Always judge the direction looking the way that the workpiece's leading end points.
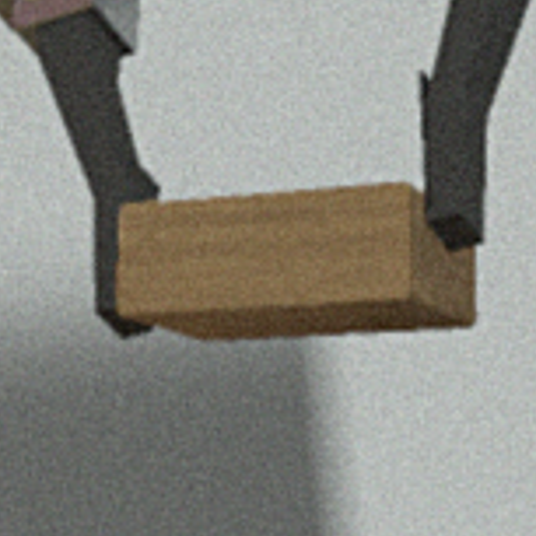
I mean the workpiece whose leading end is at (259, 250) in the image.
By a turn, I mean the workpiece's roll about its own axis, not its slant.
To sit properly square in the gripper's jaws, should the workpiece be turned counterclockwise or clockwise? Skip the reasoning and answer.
Clockwise
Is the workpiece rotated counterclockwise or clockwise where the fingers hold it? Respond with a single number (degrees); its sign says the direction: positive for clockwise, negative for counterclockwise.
-11
